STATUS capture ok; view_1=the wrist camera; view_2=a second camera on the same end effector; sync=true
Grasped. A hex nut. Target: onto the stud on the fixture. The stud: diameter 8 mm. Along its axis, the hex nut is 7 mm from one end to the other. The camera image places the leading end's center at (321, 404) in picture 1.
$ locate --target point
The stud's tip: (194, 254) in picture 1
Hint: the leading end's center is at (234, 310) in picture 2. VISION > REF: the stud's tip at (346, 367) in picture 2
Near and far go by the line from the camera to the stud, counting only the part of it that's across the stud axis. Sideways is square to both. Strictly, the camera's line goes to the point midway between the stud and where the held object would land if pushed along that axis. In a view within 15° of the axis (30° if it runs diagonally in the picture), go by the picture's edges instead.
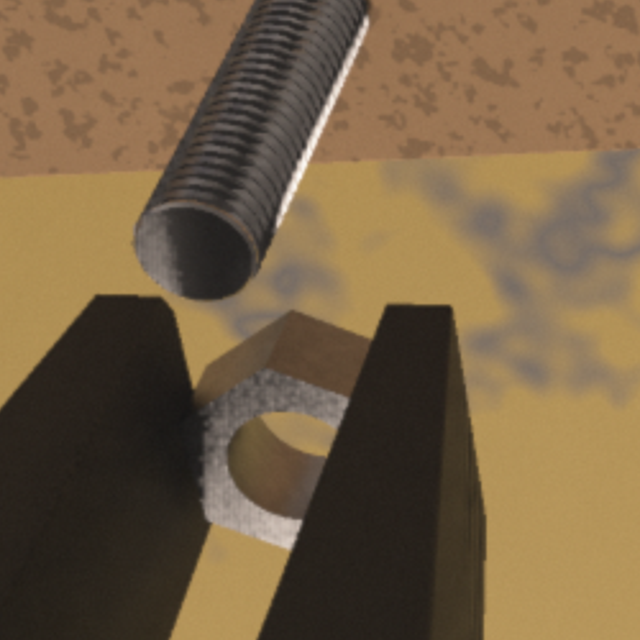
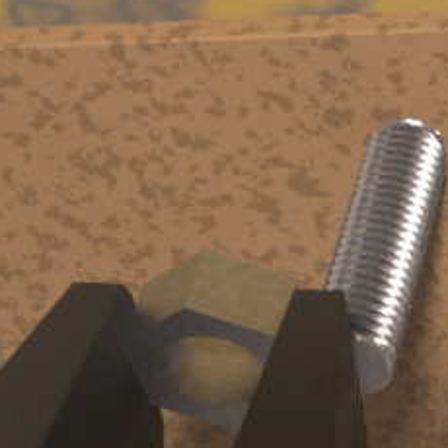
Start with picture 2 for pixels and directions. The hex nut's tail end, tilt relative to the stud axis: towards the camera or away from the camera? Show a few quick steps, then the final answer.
If it were straight, the hex nut would be seen about 45° from end-on
It's seen about 49° from end-on
Its tail end leans 49 - 45 = 4° away from the camera, so its leading end points towards the camera
=> away
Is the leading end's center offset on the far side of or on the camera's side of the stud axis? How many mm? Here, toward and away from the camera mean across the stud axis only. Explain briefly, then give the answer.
Picture 2: leading end at (234, 310), stud at (346, 367)
Picture 1: leading end at (321, 404), stud at (194, 254)
Let g be the gap along the axis, d the offset away from picture 2's camera, and s the offset to the right in picture 2
s ≈ -10.2 mm
In picture 2 it looks -2.1 mm out along the axis: 0.72 g + 0.7 d + 0.03 s = -2.1
In picture 1 it looks 5.4 mm out along the axis: 0.64 g - 0.76 d + 0.11 s = 5.4
Solving: g = 3.2 mm, d = -5.9 mm
=> 5.9 mm to the camera's side
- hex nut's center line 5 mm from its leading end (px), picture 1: (301, 449)
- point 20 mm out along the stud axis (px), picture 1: (94, 459)
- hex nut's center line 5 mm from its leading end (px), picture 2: (219, 355)
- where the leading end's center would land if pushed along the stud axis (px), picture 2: (243, 284)
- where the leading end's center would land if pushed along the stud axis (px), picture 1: (333, 373)
